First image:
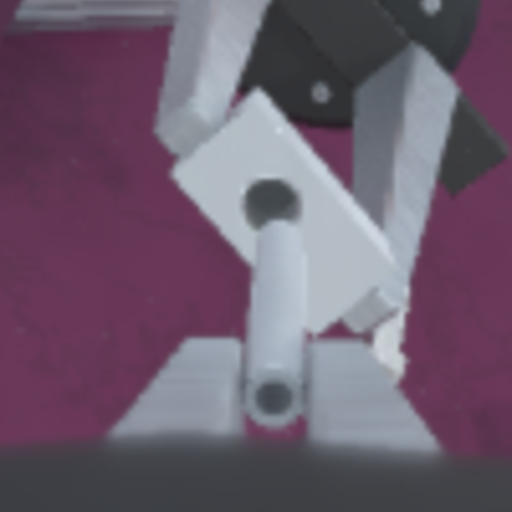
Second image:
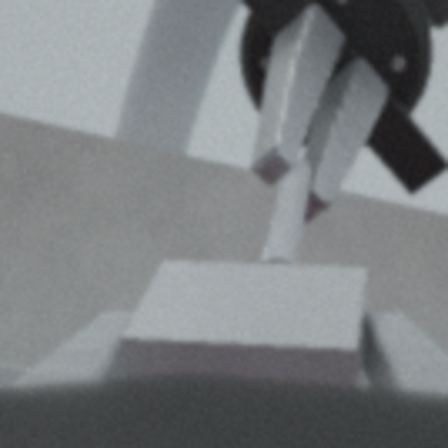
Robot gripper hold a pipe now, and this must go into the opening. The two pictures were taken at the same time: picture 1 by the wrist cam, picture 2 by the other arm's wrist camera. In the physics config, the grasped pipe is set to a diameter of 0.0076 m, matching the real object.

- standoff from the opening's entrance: 15 mm
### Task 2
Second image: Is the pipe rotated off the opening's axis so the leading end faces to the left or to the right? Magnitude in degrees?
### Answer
right, 2.1°
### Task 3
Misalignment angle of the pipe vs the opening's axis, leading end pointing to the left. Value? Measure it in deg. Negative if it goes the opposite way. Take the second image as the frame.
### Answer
-2.1
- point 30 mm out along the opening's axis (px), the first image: [266, 242]
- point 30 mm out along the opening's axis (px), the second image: [301, 240]
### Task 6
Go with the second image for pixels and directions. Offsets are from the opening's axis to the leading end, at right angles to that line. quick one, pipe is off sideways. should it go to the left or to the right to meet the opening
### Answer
to the right
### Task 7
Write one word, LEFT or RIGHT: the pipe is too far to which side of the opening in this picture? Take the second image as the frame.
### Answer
LEFT
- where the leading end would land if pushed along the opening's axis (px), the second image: [266, 311]
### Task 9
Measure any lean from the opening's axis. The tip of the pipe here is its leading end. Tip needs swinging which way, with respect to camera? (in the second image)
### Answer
Away from the camera.
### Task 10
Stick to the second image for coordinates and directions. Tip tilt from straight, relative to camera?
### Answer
3.3° toward the camera.
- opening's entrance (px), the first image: [269, 206]
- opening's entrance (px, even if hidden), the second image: [284, 309]
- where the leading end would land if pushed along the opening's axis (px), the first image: [280, 224]
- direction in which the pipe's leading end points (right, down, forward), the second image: [-0.11, 0.47, -0.87]
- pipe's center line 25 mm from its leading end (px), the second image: [286, 227]
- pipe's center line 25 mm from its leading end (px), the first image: [277, 290]
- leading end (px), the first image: [279, 242]
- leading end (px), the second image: [277, 274]
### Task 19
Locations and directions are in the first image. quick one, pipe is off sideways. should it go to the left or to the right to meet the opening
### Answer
to the left
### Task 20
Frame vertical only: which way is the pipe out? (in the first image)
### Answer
Toward the bottom
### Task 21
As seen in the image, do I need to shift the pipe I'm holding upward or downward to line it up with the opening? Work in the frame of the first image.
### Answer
upward
